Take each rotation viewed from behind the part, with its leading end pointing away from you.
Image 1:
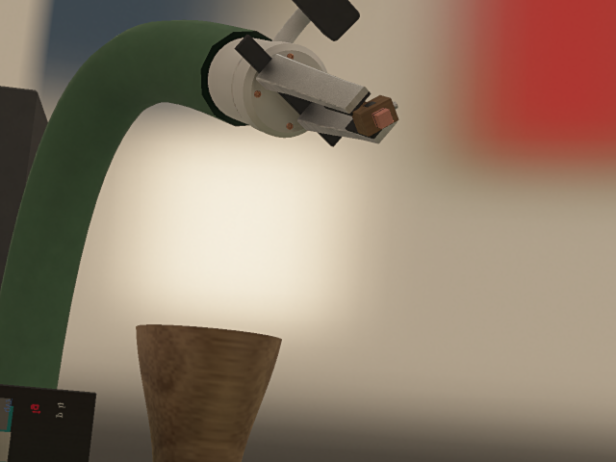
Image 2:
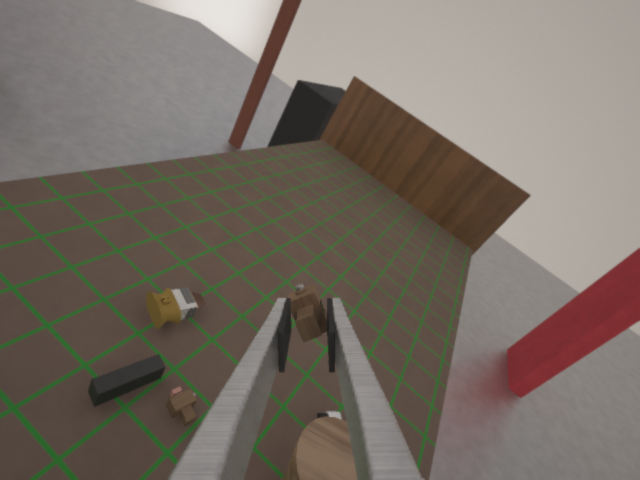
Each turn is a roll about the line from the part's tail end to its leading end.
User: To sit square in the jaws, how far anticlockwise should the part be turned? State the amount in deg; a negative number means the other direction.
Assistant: -21.7
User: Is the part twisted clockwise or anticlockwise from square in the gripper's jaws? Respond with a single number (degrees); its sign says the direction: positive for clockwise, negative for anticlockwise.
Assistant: -21.7
